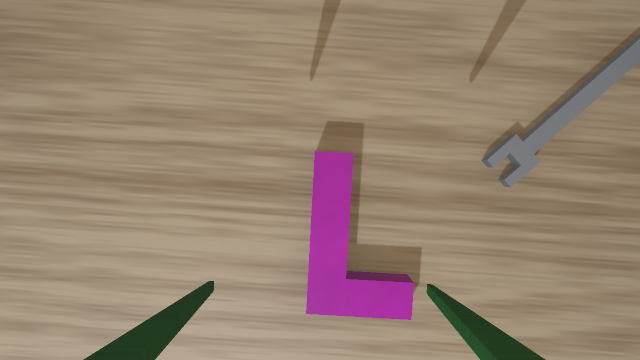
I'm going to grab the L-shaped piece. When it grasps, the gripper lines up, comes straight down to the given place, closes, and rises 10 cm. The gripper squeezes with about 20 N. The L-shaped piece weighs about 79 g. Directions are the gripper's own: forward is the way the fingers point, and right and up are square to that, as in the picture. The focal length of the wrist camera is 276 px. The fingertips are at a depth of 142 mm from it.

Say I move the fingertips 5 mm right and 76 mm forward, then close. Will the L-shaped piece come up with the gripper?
Yes.

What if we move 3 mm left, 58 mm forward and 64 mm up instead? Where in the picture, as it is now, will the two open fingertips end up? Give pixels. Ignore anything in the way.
[240, 162] and [393, 164]

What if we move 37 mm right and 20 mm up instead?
[286, 247] and [500, 250]
